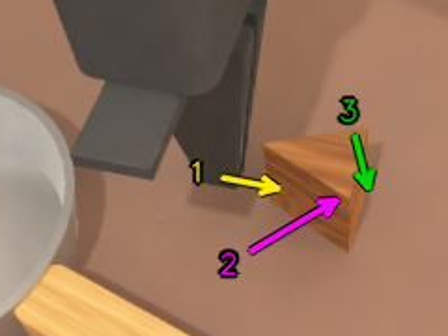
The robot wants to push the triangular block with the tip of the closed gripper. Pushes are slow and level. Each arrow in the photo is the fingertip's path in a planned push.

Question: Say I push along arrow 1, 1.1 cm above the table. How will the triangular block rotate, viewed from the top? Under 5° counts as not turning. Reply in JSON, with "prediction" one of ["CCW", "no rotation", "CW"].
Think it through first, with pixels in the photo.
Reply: The push goes from [223, 177] to [277, 188].
In the photo, it goes mostly right.
The center of mass is at [327, 185]. Projected to the push's height, it's at [328, 197].
The push's line passes through the center of mass.
Pushing right, through the center of mass, slides it with almost no turn.
Answer: {"prediction": "no rotation"}
